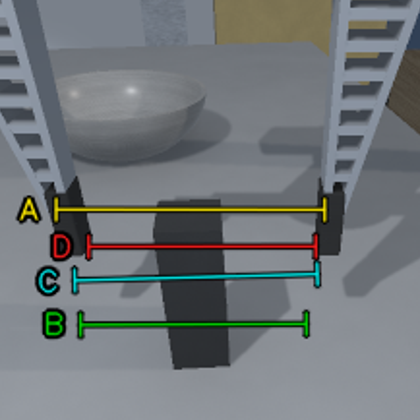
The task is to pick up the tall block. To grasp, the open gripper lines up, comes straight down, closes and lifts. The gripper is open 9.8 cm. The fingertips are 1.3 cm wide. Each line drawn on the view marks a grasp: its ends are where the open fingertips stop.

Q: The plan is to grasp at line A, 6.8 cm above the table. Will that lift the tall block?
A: No
